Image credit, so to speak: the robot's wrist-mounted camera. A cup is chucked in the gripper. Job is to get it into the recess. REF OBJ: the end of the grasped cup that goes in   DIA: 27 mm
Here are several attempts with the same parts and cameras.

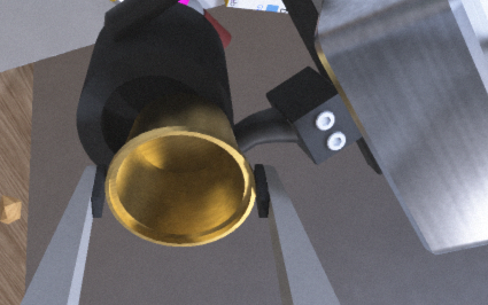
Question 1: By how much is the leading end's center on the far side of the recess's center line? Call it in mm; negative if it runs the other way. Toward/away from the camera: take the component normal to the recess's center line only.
2.0
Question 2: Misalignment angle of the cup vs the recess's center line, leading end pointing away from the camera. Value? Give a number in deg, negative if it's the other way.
-5

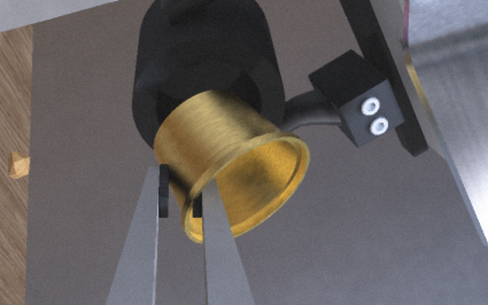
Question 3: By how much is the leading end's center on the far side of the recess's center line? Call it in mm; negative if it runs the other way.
-0.7
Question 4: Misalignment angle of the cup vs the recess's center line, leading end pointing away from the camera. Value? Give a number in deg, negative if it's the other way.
-16

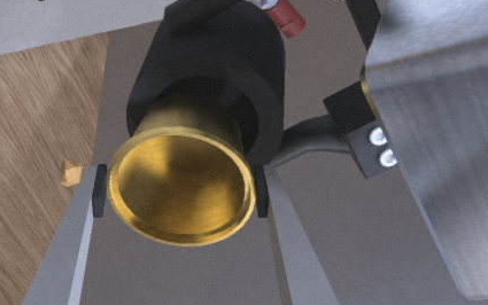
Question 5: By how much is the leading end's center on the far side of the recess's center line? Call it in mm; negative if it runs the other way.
3.0
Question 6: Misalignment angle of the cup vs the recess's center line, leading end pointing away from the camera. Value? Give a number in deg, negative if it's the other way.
-3

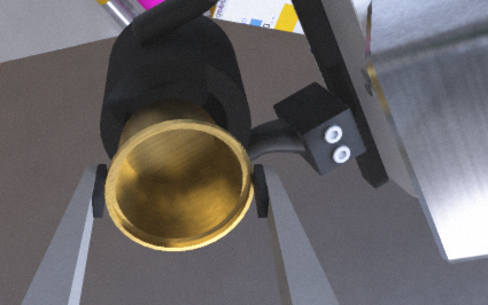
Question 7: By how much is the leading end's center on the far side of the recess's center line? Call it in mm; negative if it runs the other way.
0.1
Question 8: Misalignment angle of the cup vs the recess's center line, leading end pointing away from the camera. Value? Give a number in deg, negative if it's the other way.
2

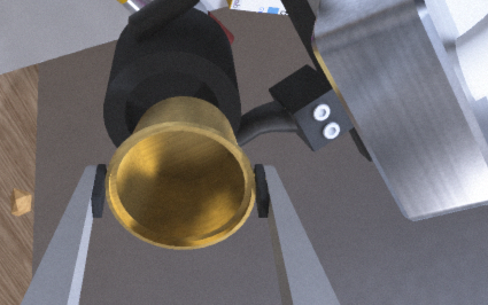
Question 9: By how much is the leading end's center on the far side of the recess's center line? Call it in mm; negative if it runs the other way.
-6.1
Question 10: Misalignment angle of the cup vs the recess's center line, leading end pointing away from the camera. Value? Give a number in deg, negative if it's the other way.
0

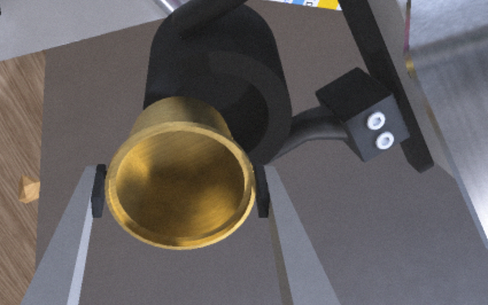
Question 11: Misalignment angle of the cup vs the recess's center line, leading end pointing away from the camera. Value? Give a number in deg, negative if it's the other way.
1

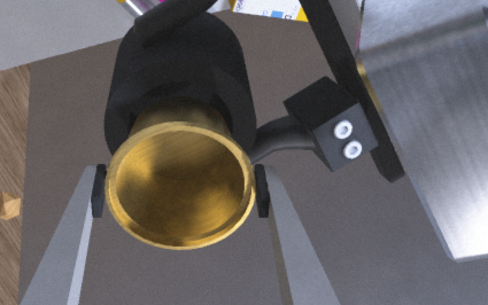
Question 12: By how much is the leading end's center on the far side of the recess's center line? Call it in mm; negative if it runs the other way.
0.0
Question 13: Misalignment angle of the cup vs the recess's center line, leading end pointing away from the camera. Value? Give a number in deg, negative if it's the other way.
0
